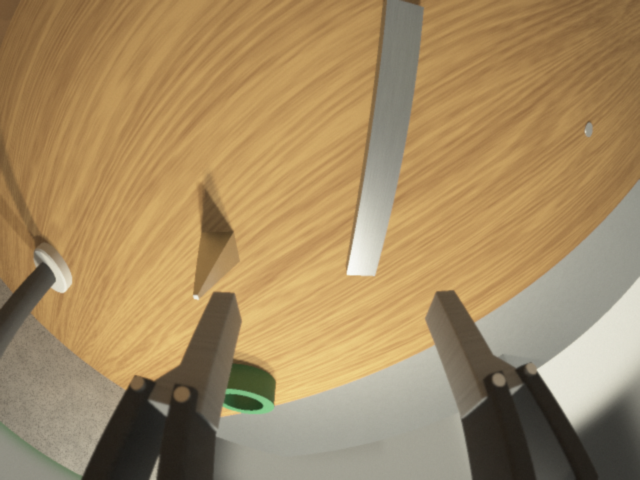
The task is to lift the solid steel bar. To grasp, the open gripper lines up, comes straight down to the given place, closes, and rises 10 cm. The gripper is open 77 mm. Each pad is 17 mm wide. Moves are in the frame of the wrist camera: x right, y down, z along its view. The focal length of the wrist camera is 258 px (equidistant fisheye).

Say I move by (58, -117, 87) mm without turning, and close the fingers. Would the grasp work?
No.
